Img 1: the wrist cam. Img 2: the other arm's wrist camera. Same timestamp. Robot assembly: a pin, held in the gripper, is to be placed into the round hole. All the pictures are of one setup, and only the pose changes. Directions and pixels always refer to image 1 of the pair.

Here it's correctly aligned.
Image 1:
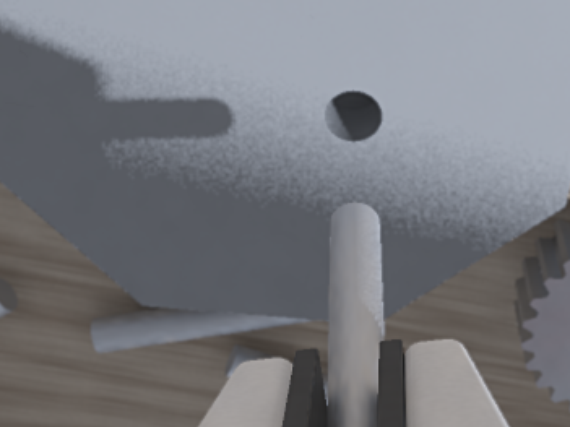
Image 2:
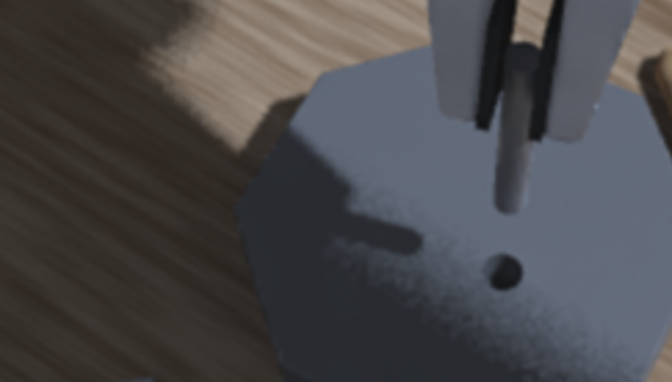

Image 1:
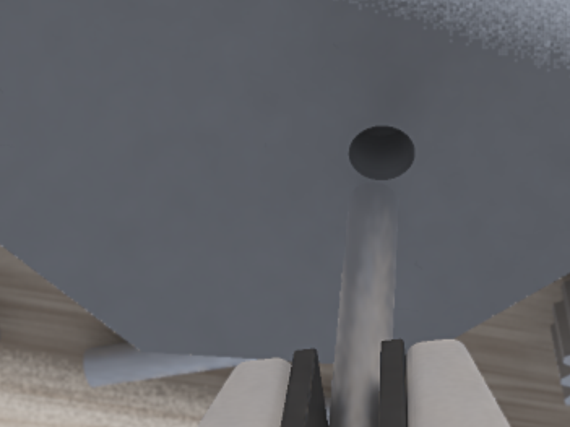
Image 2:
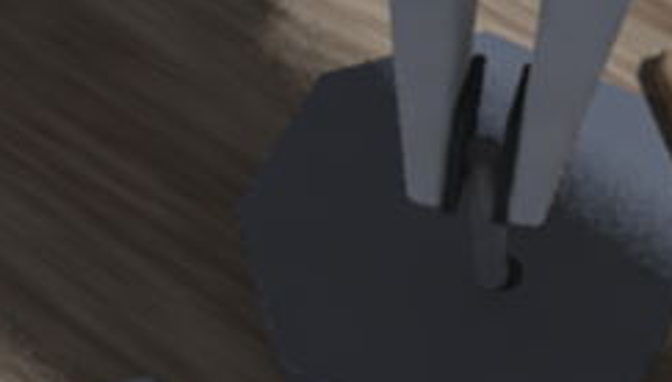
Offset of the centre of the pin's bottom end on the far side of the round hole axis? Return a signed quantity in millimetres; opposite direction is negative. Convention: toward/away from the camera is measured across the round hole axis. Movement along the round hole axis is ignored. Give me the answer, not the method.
+3.6
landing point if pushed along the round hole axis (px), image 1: (372, 178)
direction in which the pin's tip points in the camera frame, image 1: [-0.03, -0.66, 0.75]
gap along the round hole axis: 4.5 mm

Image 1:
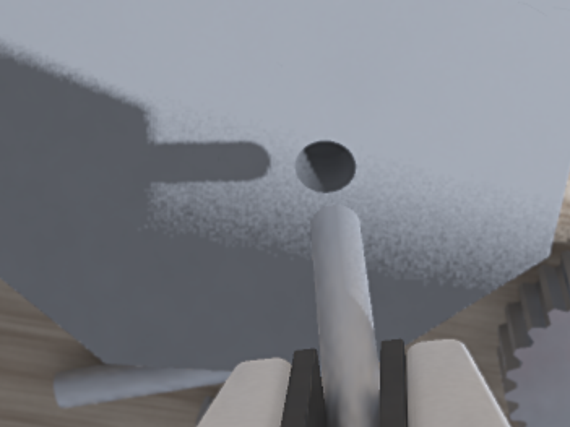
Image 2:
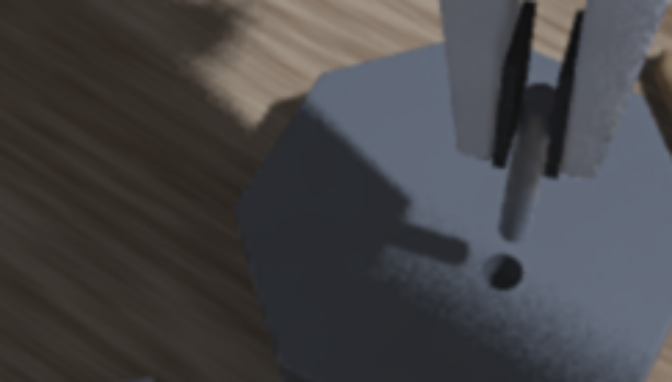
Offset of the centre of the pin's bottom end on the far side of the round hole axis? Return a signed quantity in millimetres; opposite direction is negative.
-1.1
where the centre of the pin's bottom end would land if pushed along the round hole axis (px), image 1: (333, 159)
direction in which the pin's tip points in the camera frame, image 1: [-0.16, -0.58, 0.80]
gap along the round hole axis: 15.2 mm
